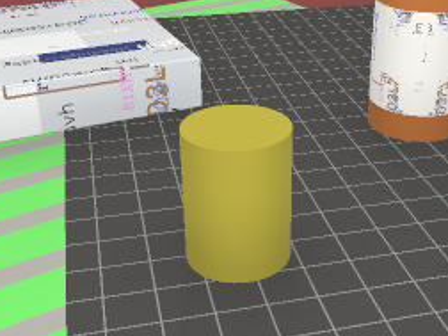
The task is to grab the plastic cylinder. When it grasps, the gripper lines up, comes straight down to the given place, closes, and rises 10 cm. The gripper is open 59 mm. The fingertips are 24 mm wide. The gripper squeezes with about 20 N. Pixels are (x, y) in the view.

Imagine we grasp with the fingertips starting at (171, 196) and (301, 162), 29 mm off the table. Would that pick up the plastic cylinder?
Yes
